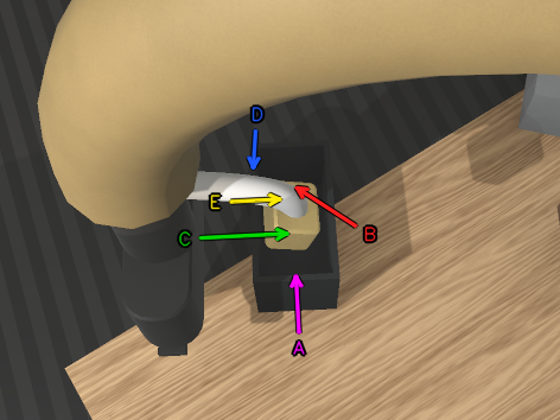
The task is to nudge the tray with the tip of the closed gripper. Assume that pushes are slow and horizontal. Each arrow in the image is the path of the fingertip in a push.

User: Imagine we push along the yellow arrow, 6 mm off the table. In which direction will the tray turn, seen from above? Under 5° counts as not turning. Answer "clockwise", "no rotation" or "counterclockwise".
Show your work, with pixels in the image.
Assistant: The push goes from (231, 201) to (279, 199).
In the image, it goes mostly right.
The center of mass is at (293, 230). Projected to the push's height, it's at (293, 241).
The push's line passes above the center of mass.
Pushing right, above the center of mass, turns it clockwise.
Answer: clockwise
